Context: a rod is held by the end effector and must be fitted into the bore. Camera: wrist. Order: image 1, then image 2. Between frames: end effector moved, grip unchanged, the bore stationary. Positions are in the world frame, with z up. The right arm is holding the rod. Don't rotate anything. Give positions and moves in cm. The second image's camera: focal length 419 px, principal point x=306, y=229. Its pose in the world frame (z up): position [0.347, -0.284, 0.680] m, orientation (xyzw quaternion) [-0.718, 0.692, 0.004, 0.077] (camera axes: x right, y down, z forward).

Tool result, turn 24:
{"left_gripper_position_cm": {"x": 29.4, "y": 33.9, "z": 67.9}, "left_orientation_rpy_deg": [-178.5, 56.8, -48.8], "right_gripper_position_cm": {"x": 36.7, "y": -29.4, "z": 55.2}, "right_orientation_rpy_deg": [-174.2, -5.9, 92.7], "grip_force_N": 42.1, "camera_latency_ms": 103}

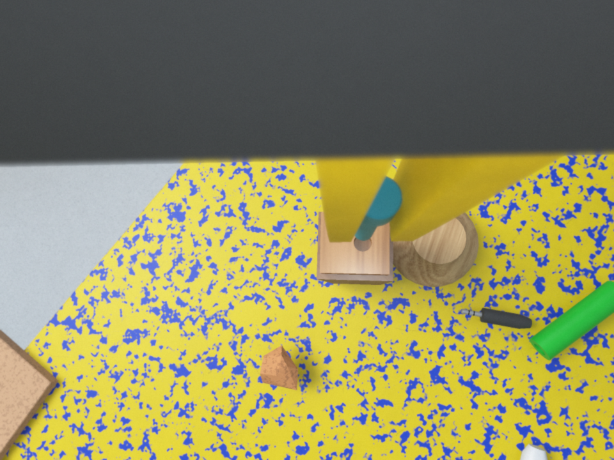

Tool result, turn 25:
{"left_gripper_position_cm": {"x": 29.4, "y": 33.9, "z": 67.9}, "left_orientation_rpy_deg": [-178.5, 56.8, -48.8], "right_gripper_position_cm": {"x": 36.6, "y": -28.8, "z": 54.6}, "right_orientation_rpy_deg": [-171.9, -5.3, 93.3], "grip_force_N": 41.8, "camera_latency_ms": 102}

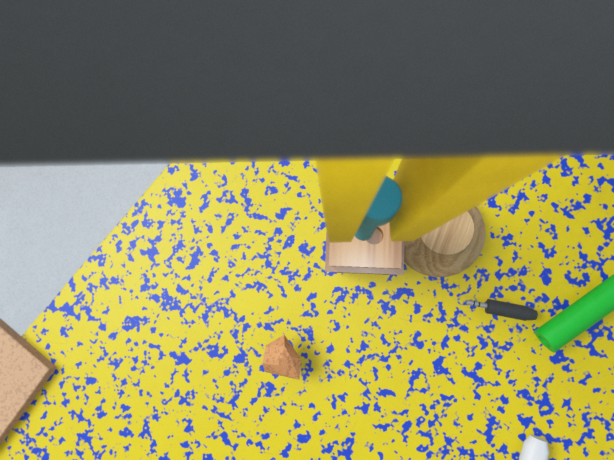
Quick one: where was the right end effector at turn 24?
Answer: {"x": 36.7, "y": -29.4, "z": 55.2}
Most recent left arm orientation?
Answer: [-178.5, 56.8, -48.8]
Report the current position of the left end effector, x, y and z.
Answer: {"x": 29.4, "y": 33.9, "z": 67.9}
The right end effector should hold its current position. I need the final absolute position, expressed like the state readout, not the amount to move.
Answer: {"x": 36.6, "y": -28.8, "z": 54.6}
